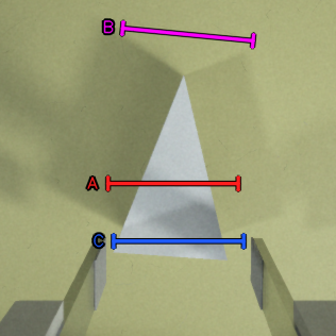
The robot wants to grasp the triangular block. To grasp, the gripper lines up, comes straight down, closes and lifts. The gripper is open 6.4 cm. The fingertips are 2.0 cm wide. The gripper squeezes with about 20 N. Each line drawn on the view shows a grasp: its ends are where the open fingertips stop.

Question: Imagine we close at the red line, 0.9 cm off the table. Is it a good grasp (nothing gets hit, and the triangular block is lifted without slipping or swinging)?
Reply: Yes
